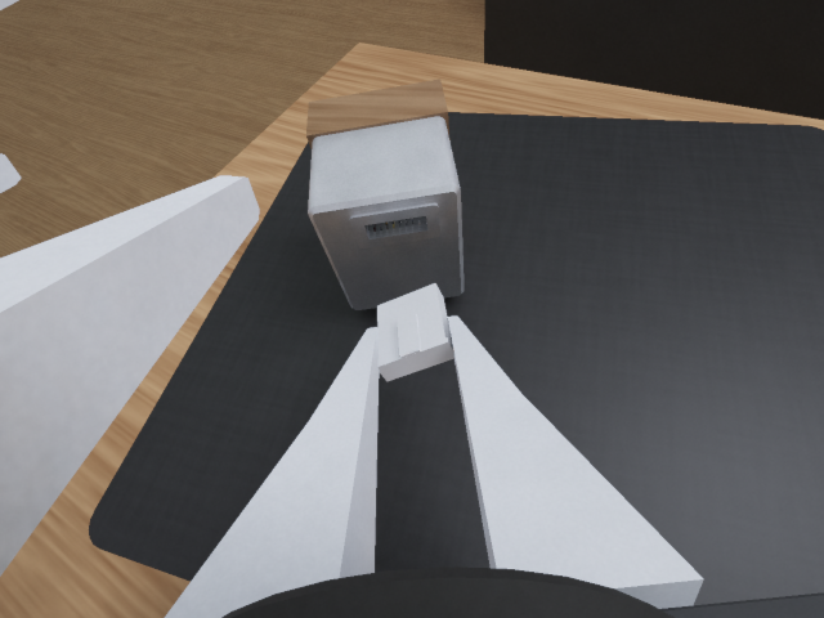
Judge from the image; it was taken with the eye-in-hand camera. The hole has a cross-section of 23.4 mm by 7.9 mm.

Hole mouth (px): x=396, y=228
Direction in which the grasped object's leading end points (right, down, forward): [-0.07, -0.67, 0.74]
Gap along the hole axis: 28 mm
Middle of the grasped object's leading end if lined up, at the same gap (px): x=402, y=287
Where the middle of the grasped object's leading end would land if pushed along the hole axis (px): x=404, y=243
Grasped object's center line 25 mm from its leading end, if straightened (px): x=416, y=363
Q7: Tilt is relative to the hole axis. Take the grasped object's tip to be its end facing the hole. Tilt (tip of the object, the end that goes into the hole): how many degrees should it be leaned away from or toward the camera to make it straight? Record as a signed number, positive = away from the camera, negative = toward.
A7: -15°
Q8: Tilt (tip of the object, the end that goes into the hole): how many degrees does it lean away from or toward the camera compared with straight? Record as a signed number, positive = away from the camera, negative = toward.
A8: 15°
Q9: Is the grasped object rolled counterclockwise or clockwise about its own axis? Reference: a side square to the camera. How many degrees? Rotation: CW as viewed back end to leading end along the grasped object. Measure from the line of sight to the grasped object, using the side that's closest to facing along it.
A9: Counterclockwise, 20 degrees
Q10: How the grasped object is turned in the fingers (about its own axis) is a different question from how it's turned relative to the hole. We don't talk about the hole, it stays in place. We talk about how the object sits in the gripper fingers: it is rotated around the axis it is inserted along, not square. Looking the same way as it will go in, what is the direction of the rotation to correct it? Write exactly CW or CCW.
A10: CW
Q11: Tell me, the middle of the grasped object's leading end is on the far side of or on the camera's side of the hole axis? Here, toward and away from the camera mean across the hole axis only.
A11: Far side
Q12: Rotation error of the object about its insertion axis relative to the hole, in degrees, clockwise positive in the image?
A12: -16
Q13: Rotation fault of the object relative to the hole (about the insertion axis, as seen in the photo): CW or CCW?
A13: CCW
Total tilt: 15 degrees
